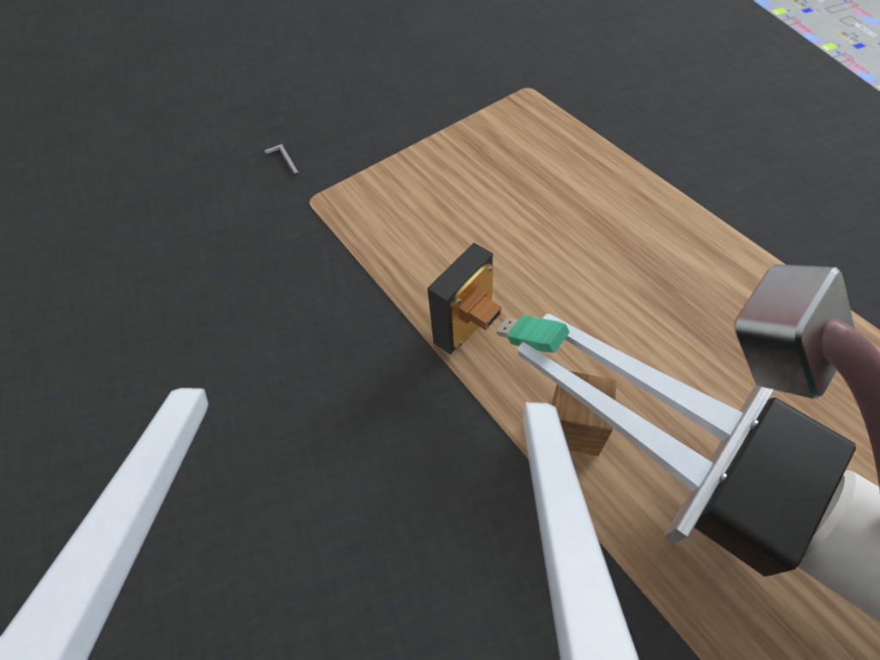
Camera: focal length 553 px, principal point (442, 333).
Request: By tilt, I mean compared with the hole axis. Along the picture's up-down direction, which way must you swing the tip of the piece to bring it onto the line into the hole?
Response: Upward

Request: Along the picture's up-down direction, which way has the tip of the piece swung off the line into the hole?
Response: Downward

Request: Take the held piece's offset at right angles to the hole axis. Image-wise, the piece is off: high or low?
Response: Low

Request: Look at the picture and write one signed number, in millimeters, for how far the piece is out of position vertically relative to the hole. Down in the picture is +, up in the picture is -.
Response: +1.3 mm

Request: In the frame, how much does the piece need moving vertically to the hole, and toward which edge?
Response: 1.3 mm, toward the top edge

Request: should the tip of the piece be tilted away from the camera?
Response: no

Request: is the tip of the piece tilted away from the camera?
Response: yes
